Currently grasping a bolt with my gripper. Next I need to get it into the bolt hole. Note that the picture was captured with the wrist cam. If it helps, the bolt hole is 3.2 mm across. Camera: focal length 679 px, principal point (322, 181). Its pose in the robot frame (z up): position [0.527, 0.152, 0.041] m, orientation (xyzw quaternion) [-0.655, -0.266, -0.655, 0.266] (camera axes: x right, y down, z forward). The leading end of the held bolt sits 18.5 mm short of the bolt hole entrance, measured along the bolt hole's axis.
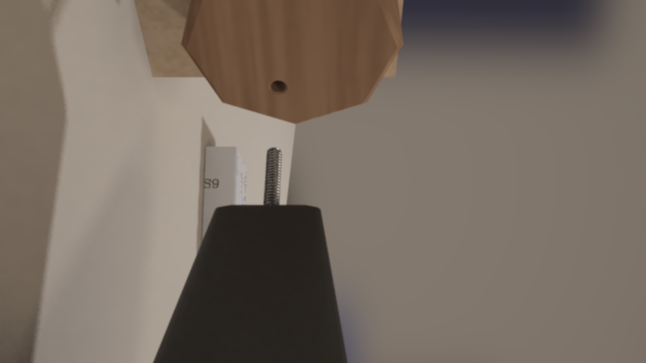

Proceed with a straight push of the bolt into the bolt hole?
Yes. It's lined up and straight, so push it straight in.
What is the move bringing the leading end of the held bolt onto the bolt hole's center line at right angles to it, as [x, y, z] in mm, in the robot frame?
[-0.1, 0.0, -0.1]
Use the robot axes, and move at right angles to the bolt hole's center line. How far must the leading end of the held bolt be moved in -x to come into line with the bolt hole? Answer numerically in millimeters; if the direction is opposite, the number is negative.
0.1
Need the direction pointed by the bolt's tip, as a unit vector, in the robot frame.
[-0.05, 1.00, -0.01]
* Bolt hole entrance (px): (278, 87)
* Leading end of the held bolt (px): (274, 152)
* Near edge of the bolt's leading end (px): (274, 146)
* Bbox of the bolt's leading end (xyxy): [266, 146, 281, 157]
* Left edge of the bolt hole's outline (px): (270, 86)
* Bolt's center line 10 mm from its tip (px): (272, 192)
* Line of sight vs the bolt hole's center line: 41 degrees
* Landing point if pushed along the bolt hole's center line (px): (278, 87)
